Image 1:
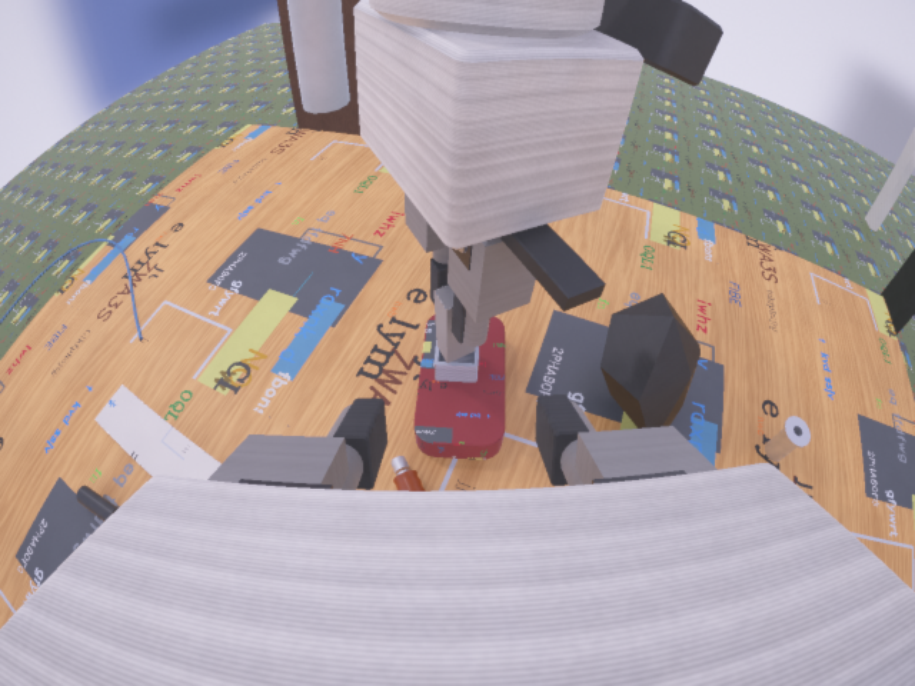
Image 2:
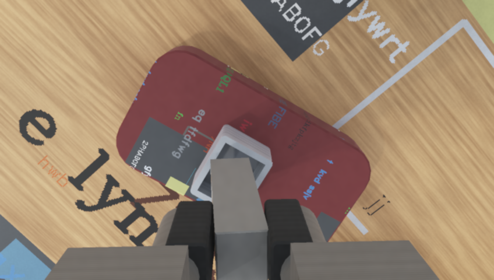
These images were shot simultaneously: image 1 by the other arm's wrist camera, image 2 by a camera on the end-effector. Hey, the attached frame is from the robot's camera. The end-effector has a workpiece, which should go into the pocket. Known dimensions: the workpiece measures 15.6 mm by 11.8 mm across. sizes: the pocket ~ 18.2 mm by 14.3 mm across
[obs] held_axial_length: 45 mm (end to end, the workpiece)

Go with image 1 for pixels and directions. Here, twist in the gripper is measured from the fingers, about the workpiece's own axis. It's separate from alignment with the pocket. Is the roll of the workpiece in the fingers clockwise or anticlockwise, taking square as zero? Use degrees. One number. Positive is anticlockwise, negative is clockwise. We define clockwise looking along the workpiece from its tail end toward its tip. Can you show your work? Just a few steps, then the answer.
Across its tip, its midline runs from (442, 354) to (469, 342)
Square in the fingers, that would run from (442, 354) to (469, 342)
So it's rolled about 0°
Answer: 0
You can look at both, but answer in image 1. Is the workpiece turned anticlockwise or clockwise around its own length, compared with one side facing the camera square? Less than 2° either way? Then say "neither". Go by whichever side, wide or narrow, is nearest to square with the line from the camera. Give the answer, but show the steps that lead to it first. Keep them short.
Across its tip, its midline runs from (442, 354) to (469, 342)
Square to the camera, that would run from (440, 348) to (471, 348)
So it's rolled about 28° anticlockwise
Answer: anticlockwise
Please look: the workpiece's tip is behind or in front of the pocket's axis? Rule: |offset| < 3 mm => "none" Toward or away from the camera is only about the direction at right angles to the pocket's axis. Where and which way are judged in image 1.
none
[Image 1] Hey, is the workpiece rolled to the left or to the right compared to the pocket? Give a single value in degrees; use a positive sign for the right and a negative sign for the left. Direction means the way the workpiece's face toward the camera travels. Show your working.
Across its tip, its midline runs from (442, 354) to (469, 342)
Matched to the pocket, that would run from (440, 347) to (471, 349)
So it's rolled about 31° to the right
Answer: 31
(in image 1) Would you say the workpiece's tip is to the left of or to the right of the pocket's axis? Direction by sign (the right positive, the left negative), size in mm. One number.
-0.6
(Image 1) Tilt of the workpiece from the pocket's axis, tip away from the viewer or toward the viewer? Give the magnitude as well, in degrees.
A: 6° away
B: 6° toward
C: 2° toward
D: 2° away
A
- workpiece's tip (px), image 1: (455, 348)
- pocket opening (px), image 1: (457, 350)
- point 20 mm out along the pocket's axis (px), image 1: (457, 325)
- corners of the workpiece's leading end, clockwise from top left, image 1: (436, 345), (464, 333), (475, 351), (447, 363)
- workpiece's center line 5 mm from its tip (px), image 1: (456, 343)
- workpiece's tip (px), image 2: (230, 181)
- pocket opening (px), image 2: (231, 177)
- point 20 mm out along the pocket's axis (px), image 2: (229, 203)
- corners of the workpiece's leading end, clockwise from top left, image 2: (210, 158), (248, 157), (249, 203), (211, 205)
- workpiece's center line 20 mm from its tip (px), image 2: (234, 211)
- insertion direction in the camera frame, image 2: [0.00, -0.27, 0.96]
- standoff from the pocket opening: 2.1 mm
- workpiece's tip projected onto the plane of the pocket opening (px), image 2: (230, 179)
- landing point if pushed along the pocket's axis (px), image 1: (455, 350)
